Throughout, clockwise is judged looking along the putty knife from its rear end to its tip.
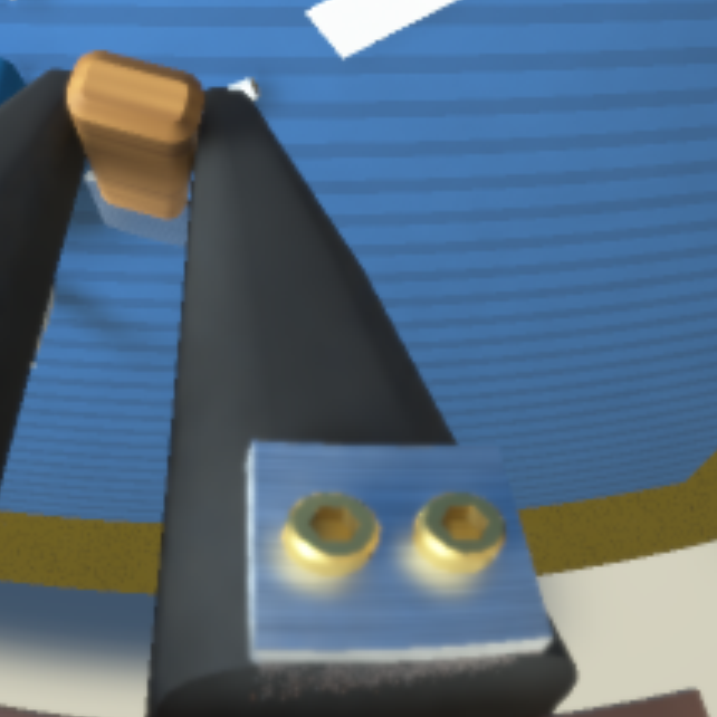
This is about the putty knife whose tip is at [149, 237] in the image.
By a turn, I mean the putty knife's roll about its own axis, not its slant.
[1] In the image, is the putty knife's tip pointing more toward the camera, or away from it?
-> Away
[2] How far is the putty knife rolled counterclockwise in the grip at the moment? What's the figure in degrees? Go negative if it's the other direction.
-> -9
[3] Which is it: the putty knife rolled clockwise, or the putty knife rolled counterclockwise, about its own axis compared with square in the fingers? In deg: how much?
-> Clockwise, 9°
